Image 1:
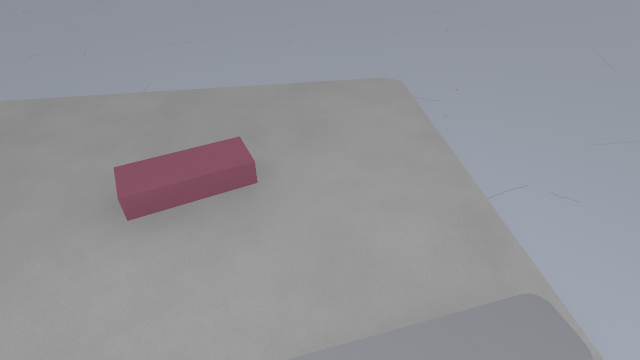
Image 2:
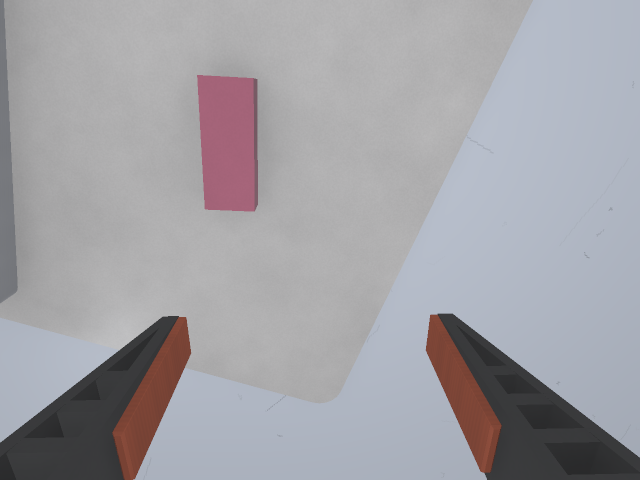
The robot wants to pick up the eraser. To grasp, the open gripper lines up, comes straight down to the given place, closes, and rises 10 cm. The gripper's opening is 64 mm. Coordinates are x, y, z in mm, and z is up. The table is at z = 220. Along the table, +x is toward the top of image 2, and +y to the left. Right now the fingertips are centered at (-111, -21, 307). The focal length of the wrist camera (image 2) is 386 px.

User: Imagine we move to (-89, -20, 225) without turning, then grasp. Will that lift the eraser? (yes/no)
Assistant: no

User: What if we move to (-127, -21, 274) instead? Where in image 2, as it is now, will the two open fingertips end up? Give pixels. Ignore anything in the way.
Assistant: (221, 316) and (396, 315)

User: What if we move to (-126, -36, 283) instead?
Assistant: (258, 329) and (446, 327)

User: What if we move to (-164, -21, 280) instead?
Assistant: (226, 411) and (393, 408)

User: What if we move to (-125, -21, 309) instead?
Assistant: (194, 380) and (423, 377)

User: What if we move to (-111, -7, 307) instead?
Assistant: (136, 335) and (376, 333)
